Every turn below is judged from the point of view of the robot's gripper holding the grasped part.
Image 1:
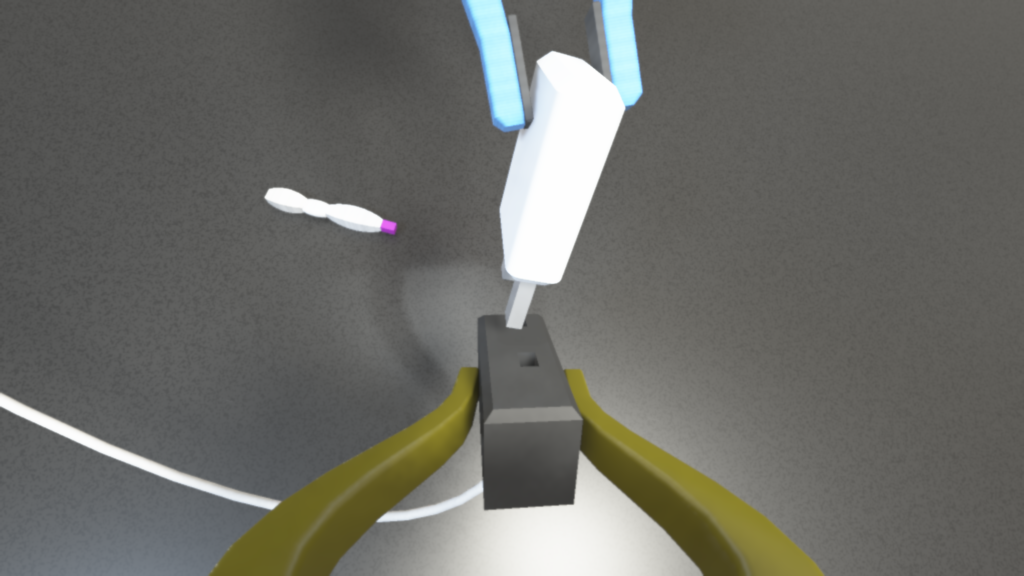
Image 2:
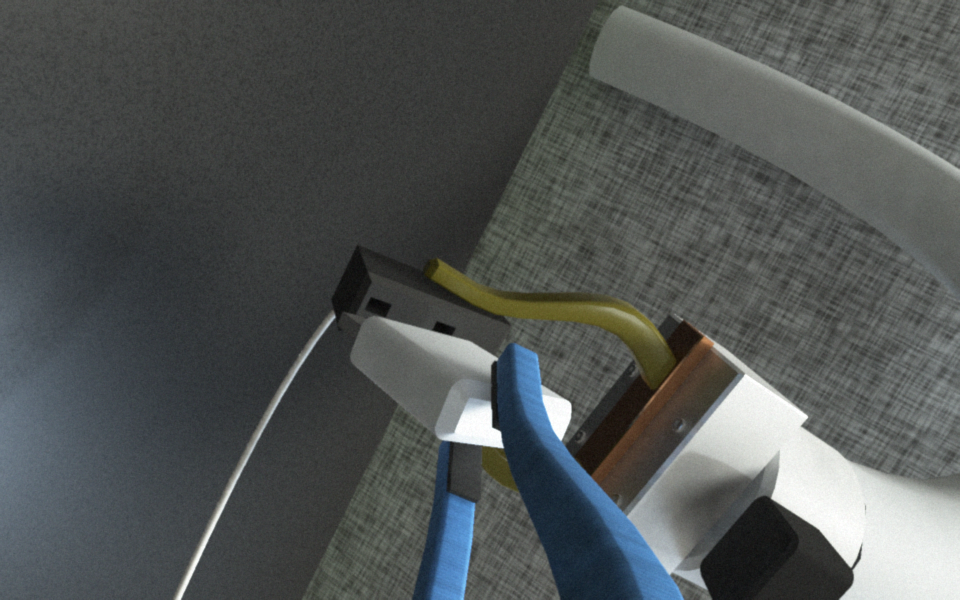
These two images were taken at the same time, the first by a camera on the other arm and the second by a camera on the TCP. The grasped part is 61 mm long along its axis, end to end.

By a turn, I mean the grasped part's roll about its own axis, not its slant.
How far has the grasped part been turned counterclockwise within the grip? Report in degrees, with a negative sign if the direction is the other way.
-6

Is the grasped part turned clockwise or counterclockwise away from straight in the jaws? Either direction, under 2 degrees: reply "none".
Clockwise
